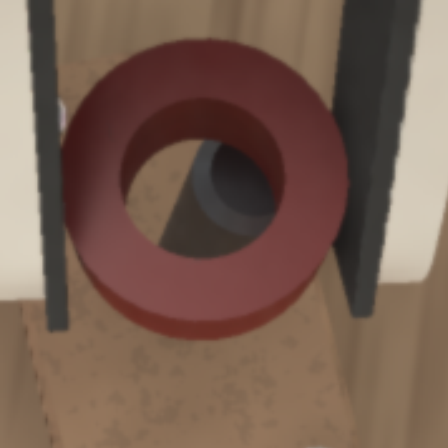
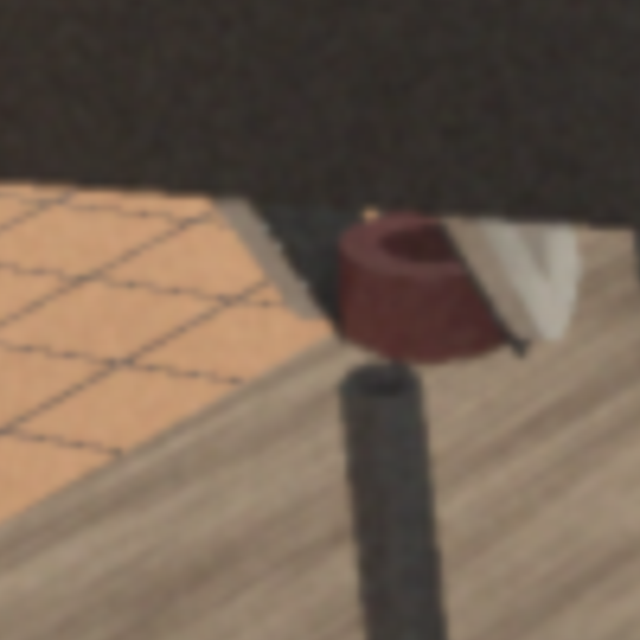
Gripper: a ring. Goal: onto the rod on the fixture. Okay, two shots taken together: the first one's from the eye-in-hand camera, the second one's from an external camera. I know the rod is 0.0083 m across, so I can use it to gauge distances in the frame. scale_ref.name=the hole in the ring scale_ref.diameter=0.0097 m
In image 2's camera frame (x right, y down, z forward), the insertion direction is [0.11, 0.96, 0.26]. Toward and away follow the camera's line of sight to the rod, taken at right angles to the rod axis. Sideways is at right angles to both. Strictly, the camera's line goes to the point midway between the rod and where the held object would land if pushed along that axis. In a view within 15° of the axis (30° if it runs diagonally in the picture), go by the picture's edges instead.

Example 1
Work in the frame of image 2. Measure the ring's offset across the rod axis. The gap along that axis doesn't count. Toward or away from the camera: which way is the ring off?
Away from the camera
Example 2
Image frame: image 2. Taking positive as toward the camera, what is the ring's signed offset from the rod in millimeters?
-1 mm
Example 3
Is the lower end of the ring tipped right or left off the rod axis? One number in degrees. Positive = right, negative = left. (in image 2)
-5
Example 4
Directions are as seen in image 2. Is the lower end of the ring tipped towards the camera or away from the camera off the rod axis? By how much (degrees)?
3° away
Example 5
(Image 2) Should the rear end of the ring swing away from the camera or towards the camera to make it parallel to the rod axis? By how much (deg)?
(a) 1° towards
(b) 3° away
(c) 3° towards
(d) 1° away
b
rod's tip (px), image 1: [255, 172]
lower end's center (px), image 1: [200, 212]
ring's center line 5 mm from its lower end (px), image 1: [201, 193]
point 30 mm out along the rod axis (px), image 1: [351, 14]
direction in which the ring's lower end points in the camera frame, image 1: [0.01, 0.12, 0.99]
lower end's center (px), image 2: [429, 330]
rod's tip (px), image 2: [378, 371]
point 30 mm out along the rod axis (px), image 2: [348, 73]
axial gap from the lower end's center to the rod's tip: 3 mm
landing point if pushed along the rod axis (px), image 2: [432, 362]
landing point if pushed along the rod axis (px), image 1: [195, 222]
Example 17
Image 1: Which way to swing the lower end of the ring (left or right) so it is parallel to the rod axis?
left
